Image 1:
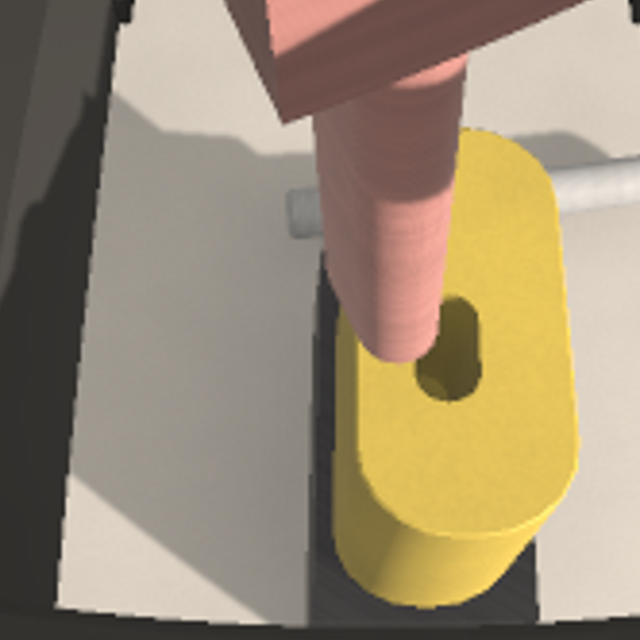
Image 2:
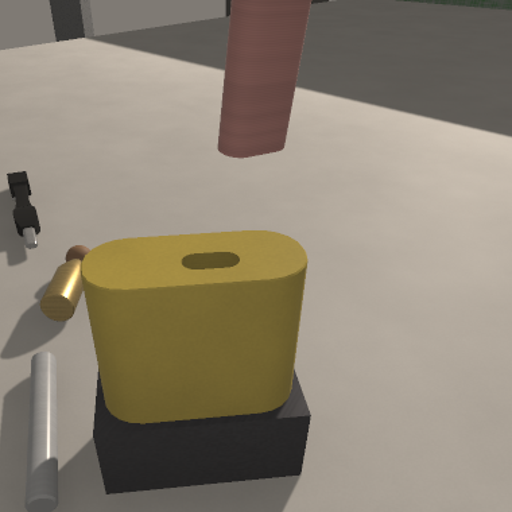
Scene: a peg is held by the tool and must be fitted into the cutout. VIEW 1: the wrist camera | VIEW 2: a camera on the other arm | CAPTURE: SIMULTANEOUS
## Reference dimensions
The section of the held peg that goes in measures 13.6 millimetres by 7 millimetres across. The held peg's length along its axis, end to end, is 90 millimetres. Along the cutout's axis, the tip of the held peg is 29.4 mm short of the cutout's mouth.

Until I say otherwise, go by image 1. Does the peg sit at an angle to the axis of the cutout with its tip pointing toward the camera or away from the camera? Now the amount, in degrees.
Away, 6°
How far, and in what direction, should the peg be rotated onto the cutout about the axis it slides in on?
25 degrees clockwise
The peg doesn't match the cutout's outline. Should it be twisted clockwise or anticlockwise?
clockwise
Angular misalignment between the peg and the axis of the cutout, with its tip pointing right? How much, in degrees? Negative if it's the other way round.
+3
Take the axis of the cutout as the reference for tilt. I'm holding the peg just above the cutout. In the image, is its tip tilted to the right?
Yes
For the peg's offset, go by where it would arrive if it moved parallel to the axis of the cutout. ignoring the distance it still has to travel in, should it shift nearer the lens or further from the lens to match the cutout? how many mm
further from the lens, 8.9 mm
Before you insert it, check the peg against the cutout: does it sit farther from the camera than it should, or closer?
Closer
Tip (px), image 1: [381, 298]
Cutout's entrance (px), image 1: [447, 346]
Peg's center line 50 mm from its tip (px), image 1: [381, 37]
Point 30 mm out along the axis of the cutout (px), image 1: [485, 234]
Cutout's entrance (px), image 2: [210, 260]
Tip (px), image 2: [251, 146]
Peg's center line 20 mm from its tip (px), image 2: [268, 24]
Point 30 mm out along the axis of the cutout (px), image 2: [209, 129]
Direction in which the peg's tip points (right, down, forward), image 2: [-0.07, 0.74, 0.67]
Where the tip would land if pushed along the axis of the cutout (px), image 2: [245, 280]
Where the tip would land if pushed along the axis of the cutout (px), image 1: [359, 398]
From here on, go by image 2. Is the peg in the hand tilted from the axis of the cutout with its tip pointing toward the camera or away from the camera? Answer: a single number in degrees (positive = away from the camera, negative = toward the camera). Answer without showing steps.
+4
